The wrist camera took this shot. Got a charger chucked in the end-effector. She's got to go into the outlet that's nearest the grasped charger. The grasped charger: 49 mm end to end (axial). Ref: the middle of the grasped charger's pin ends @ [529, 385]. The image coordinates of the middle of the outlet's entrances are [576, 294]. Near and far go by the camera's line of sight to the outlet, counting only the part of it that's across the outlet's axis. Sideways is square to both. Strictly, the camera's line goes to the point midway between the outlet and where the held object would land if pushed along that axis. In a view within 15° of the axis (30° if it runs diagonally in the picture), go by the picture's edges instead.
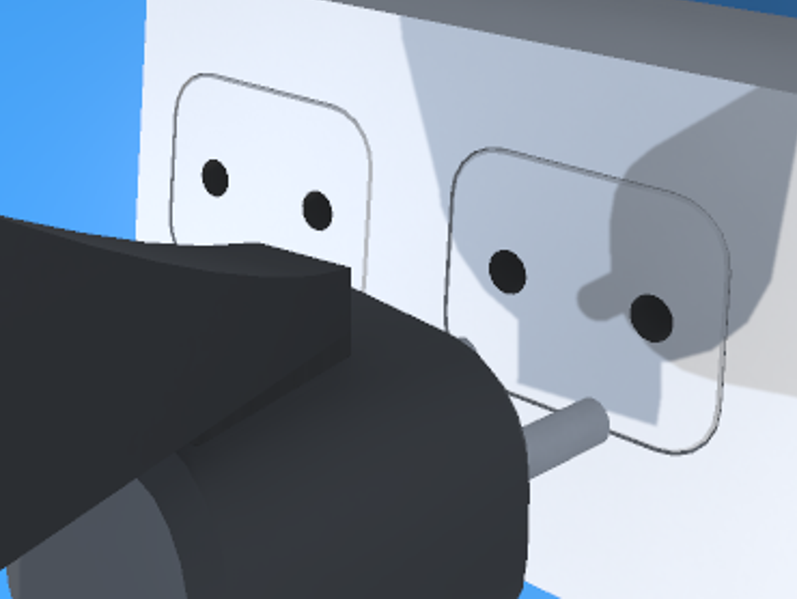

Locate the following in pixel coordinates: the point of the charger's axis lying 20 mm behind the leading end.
[380, 449]
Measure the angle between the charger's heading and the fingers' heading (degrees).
13.8
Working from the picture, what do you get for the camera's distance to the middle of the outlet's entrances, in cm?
15.0 cm
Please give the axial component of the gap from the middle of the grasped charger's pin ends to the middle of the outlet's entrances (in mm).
13.3
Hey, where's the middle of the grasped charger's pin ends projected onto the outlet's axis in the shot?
[517, 336]
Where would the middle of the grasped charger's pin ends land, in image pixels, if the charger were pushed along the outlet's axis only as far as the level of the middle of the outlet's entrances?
[588, 339]
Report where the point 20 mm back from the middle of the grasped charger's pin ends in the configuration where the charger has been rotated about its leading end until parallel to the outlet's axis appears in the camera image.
[417, 472]
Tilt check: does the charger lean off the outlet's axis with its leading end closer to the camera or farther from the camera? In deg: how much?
9.3 degrees closer
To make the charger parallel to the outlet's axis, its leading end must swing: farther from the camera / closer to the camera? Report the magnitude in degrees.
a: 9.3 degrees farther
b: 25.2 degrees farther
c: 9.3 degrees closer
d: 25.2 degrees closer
a
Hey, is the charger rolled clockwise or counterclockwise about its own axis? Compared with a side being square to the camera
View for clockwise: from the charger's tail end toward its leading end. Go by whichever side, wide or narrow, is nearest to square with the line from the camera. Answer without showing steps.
Clockwise
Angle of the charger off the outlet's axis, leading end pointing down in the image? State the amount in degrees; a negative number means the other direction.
10.3
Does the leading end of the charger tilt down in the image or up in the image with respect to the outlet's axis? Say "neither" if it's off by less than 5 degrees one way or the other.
Down
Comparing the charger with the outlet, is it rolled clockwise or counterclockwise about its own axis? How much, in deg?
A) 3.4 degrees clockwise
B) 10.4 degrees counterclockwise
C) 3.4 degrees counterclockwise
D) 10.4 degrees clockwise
C
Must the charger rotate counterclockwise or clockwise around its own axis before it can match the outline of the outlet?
Clockwise
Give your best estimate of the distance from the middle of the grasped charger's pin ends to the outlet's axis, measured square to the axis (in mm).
5.1
